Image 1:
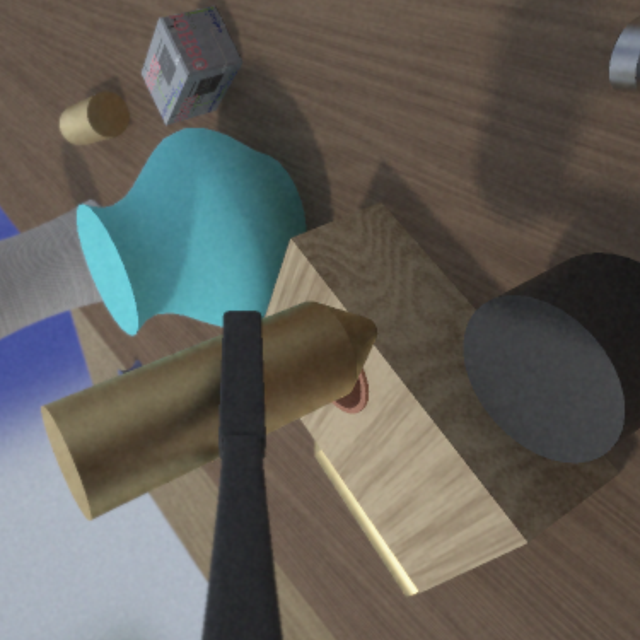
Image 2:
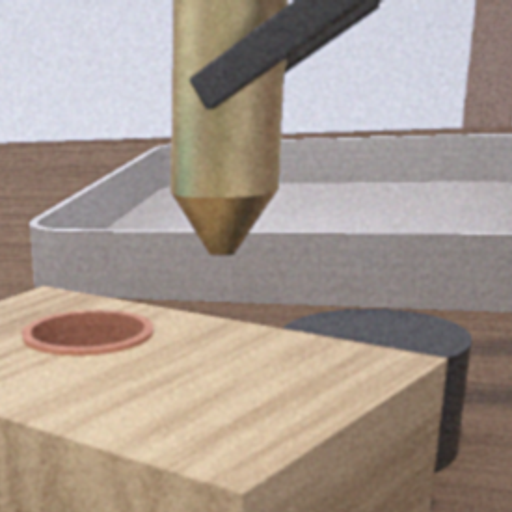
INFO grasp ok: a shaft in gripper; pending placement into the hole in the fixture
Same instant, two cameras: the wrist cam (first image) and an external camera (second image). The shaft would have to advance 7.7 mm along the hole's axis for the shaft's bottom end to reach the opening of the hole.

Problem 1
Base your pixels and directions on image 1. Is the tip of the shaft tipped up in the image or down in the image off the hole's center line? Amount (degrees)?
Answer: 2.1 degrees down
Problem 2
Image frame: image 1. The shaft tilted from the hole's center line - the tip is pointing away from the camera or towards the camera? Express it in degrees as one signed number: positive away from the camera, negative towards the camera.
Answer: 2.8
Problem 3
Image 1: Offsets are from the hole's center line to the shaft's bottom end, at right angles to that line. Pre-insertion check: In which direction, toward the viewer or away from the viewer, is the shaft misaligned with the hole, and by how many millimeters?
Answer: Toward the viewer, 39 mm
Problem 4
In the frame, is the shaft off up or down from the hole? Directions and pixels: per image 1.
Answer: up
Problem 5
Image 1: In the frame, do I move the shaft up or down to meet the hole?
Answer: down
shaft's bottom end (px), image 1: (369,328)
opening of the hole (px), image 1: (334,372)
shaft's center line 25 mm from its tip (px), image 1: (282,367)
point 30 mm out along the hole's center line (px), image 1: (249,416)
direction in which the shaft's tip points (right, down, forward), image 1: [0.84, -0.34, 0.42]
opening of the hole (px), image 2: (87,328)
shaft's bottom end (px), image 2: (221,254)
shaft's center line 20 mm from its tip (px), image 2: (224,161)
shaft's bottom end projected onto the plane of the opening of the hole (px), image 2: (221,287)
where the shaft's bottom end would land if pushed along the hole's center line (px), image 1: (393,316)
